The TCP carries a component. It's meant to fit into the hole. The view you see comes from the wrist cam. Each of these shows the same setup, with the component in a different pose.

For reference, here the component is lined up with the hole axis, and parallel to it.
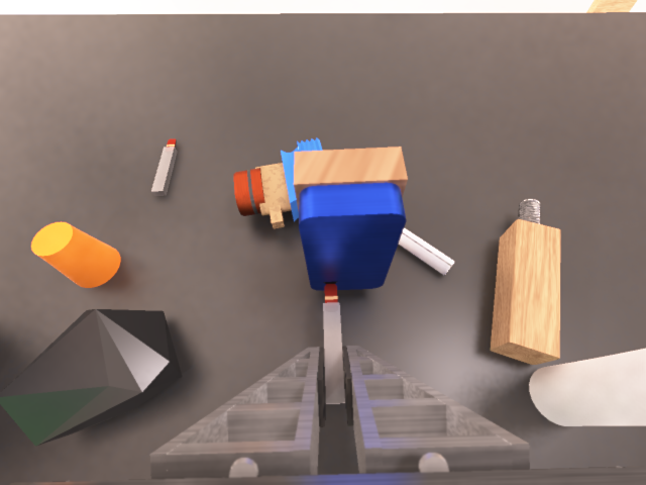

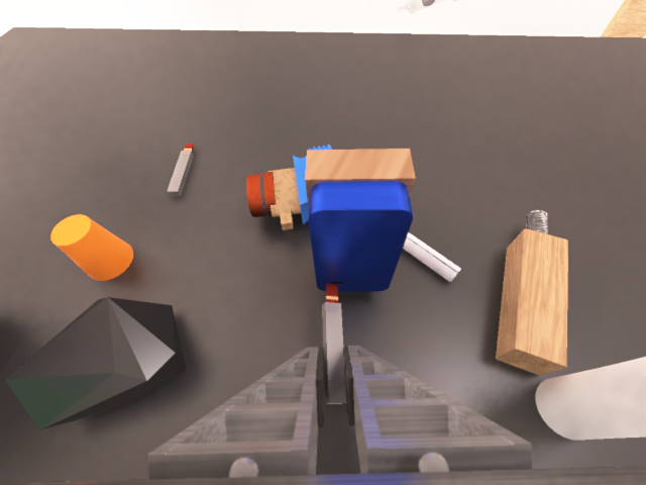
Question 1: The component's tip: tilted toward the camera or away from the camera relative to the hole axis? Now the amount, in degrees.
toward, 3 deg
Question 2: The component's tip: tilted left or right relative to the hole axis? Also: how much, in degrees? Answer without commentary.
left, 3 deg
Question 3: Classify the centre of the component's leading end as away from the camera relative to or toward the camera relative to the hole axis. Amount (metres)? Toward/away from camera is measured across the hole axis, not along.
toward, 0.0016 m
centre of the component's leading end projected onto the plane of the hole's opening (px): (330, 281)
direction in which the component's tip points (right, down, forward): [-0.03, -0.87, 0.49]

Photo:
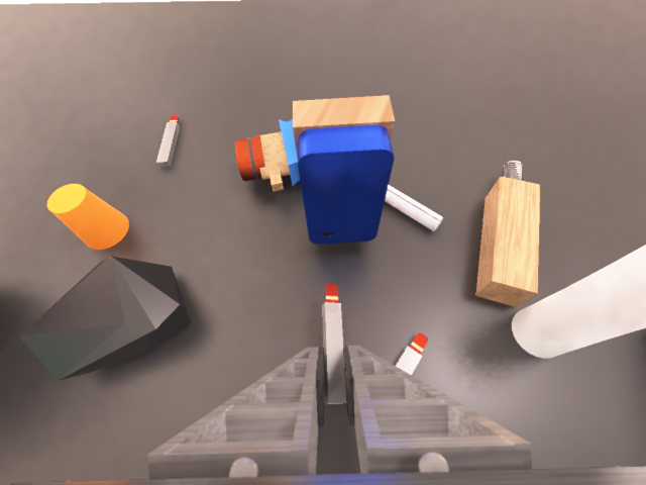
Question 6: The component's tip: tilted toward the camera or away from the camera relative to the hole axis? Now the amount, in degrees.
0 deg
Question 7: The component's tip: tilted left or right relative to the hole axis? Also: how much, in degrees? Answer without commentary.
right, 1 deg
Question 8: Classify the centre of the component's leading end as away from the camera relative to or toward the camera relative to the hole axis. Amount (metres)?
away, 0.0013 m
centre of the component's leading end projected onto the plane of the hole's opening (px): (327, 235)
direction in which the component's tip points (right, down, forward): [-0.03, -0.87, 0.49]
